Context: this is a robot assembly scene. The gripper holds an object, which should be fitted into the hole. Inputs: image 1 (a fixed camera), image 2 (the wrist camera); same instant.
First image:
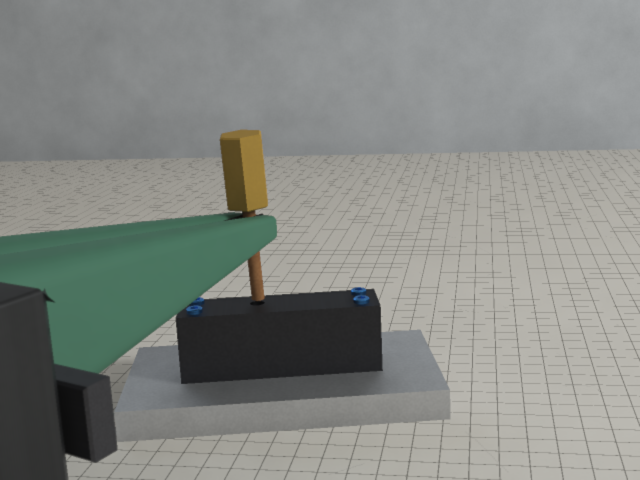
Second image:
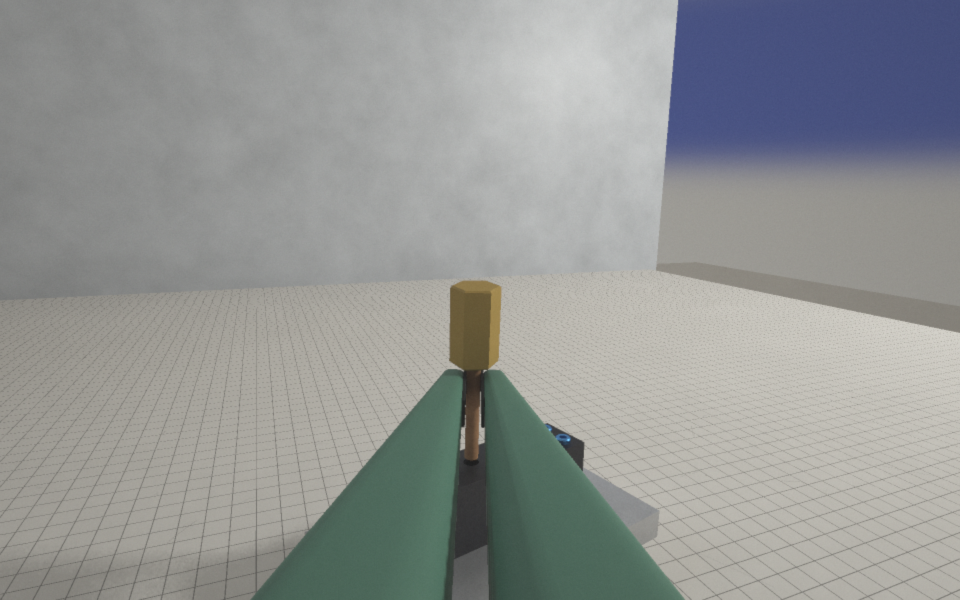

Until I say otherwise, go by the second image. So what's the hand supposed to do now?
Swing the object's top 4.7° to the far side, pivoting on its tip. Move the object 1 mm to the near side. Then slide it straight in.
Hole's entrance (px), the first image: (257, 303)
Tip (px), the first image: (258, 298)
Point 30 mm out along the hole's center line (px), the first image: (251, 210)
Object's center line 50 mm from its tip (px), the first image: (241, 144)
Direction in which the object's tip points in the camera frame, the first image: [0.08, 0.95, 0.31]
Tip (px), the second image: (471, 456)
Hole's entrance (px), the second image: (471, 461)
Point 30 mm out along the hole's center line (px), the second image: (472, 366)
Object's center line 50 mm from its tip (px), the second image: (475, 296)
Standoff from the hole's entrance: 1 mm
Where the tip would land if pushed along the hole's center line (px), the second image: (471, 460)
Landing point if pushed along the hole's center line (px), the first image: (258, 302)
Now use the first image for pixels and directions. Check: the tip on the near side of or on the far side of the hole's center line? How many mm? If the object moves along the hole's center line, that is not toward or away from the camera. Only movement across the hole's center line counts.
0 mm
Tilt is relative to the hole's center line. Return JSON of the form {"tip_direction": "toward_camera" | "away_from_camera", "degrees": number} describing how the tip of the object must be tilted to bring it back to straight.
{"tip_direction": "toward_camera", "degrees": 4.2}
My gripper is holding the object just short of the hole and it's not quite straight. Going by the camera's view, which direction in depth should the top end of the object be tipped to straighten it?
Away from the camera
